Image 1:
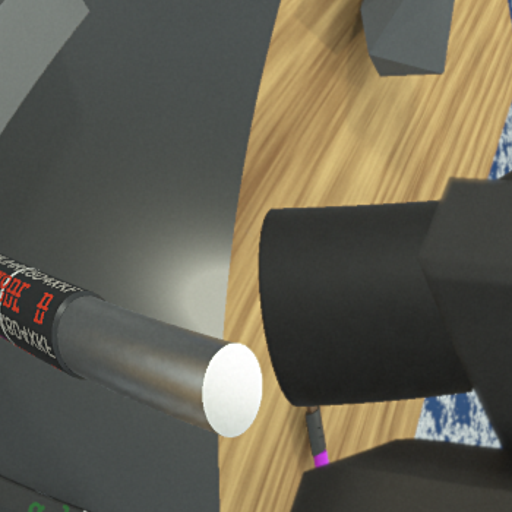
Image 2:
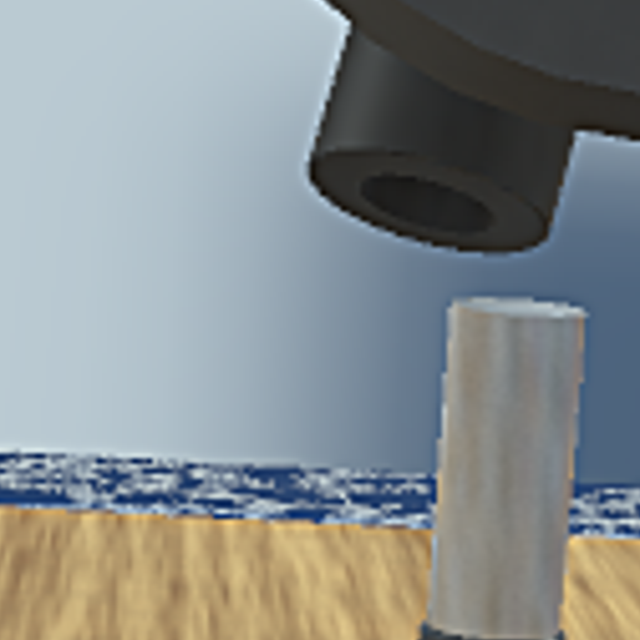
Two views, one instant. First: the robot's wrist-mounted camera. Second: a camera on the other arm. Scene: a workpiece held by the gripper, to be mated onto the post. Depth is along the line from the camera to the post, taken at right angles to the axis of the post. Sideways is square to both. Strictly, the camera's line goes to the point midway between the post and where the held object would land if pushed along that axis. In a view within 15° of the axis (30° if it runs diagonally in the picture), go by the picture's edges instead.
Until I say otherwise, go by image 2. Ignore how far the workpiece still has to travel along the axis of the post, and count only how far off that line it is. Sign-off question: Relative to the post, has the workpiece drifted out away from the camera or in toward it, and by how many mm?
Out away from the camera, 8 mm
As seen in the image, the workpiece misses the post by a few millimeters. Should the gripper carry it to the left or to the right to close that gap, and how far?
To the right, 9 mm
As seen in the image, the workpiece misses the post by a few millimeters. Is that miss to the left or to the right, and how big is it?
To the left, 9 mm
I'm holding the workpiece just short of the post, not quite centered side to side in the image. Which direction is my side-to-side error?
Leftward.
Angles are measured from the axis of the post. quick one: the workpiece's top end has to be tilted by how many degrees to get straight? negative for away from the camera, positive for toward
+24°
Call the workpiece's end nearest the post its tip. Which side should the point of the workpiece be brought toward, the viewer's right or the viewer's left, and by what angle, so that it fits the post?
The viewer's right, 10°
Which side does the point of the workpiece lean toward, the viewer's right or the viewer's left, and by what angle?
The viewer's left, 10°
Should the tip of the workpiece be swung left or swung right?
It should be swung right.
